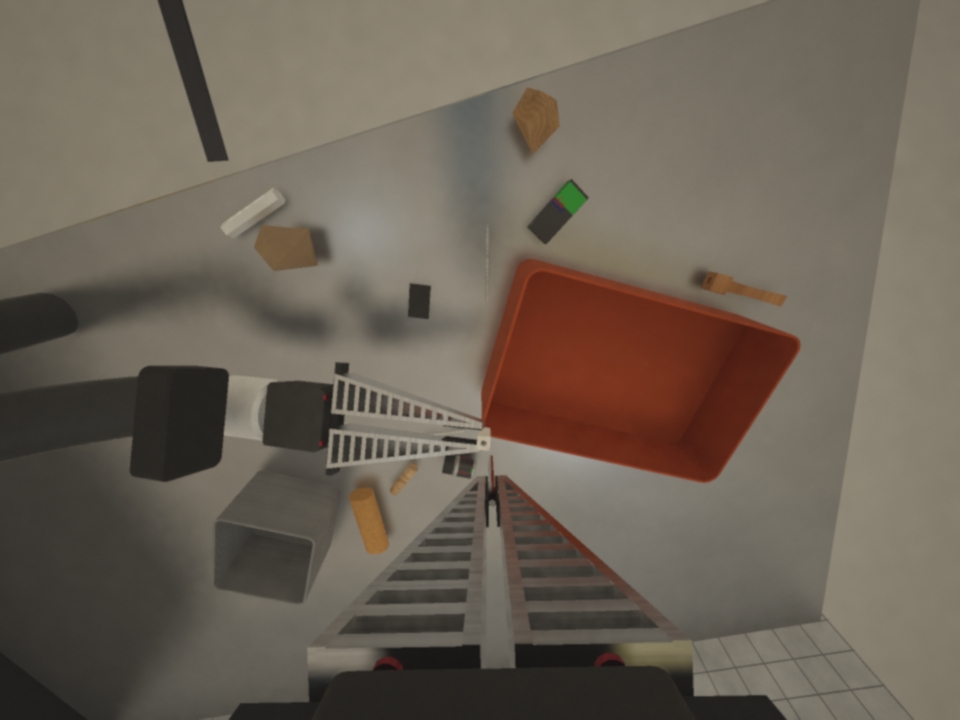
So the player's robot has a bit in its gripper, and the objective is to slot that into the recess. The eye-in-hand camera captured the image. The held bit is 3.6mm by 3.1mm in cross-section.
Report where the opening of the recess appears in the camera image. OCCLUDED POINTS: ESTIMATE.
[483, 443]
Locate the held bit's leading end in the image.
[490, 457]
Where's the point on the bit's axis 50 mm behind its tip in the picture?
[491, 484]
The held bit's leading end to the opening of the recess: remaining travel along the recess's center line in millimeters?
Hard to tell from nearly end-on: roughly 0 to 18 mm. A side view would settle it.
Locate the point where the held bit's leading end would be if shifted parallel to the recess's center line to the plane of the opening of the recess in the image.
[490, 456]
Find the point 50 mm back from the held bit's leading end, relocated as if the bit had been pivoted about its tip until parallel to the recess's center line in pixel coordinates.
[491, 484]
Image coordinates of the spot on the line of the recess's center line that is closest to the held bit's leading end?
[483, 444]
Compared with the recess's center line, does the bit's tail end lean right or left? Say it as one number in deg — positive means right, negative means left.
0
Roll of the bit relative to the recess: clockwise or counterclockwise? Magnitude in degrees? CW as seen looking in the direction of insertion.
Can't tell exactly from this view: probably between 6° clockwise and 37° counterclockwise. I'd look again from closer, or from another side.
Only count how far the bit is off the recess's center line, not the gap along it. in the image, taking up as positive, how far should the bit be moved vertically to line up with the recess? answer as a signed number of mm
+8.5 mm
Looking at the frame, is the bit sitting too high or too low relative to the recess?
Too low
